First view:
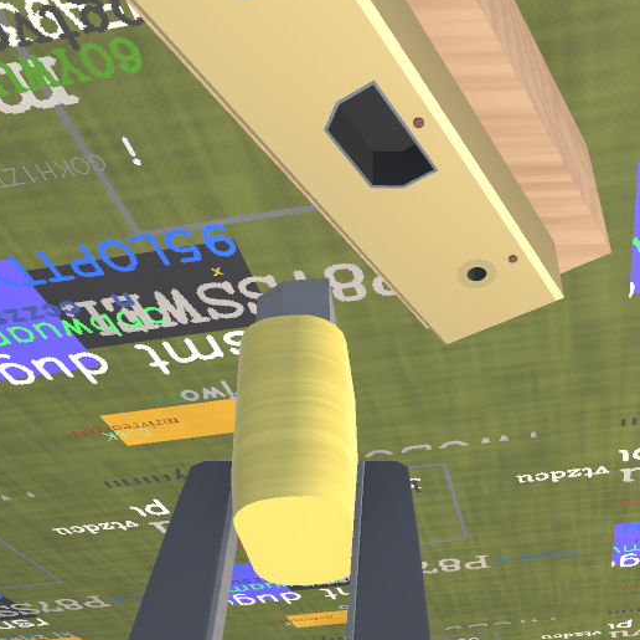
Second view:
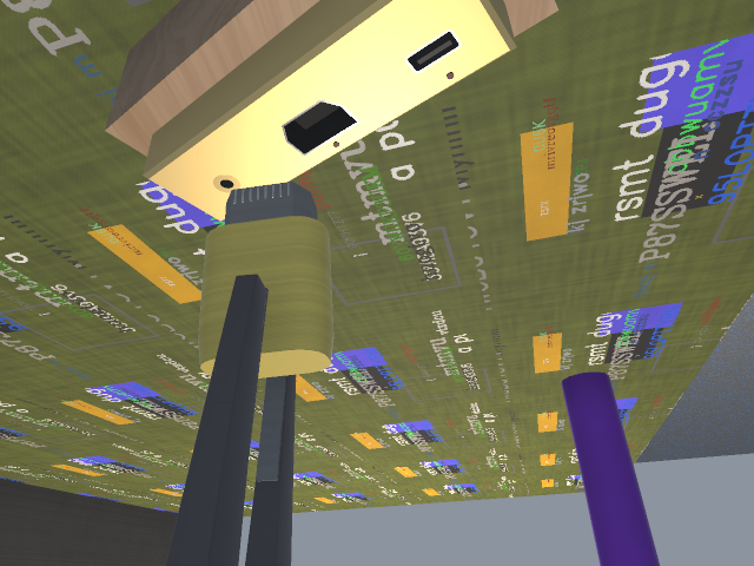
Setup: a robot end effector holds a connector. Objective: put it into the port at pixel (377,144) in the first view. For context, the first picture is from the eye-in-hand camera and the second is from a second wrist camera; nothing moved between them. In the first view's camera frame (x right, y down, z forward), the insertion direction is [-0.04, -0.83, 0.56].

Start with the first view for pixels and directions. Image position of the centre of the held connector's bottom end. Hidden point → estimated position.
(301, 324)
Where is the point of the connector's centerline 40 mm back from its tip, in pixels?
(299, 542)
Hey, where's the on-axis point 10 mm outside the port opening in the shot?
(377, 180)
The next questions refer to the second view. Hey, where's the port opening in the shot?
(316, 126)
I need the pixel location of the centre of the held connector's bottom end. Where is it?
(269, 199)
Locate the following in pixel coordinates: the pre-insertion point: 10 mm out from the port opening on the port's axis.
(315, 152)
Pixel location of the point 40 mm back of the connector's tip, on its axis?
(266, 364)
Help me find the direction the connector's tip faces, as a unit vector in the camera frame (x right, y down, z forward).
[-0.07, -0.89, 0.46]
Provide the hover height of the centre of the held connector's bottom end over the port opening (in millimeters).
36.1 mm
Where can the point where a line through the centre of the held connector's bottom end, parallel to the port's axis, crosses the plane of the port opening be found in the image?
(278, 94)
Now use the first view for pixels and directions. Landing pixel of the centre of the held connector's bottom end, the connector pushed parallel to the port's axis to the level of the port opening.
(312, 180)
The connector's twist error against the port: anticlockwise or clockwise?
The twist error is clockwise.
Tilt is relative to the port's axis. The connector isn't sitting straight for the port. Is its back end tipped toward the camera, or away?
Toward
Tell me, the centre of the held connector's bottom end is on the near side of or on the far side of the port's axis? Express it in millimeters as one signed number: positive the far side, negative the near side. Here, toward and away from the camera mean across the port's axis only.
9.4
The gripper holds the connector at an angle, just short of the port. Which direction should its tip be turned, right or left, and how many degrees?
Right, 3 degrees
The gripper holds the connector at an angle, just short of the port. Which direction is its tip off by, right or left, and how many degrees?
Left, 3 degrees
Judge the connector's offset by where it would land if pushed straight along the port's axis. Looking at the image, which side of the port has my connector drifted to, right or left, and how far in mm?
Left, 11.8 mm
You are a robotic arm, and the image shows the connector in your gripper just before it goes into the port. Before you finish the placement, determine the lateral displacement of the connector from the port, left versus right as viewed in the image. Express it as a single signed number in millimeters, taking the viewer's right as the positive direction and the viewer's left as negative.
-11.8 mm
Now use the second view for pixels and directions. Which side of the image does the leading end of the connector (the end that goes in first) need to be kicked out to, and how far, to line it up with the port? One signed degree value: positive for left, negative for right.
-3°
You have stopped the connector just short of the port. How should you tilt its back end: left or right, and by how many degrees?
Left, 3°
